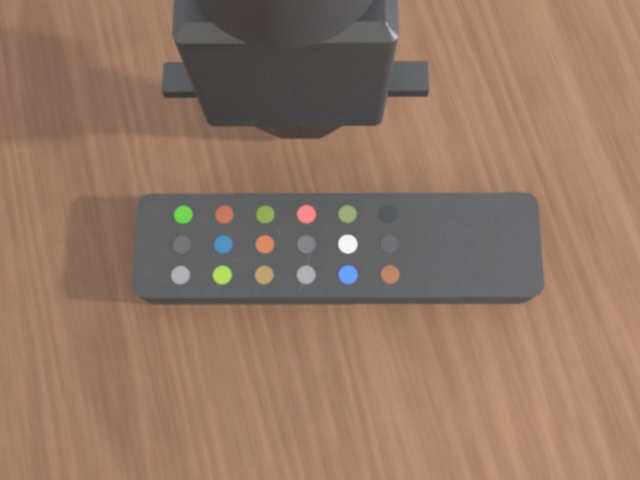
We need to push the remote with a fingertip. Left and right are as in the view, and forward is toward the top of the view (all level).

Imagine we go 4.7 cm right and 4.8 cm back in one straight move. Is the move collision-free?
No.
